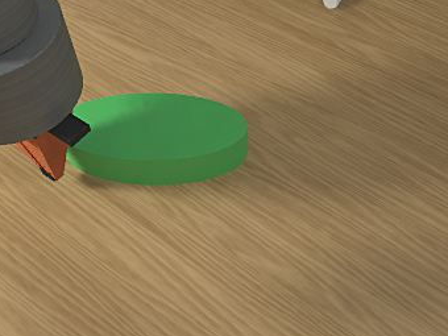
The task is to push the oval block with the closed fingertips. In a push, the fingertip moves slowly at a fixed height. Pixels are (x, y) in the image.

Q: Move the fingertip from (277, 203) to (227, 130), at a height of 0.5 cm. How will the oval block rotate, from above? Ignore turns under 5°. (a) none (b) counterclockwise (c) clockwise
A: b
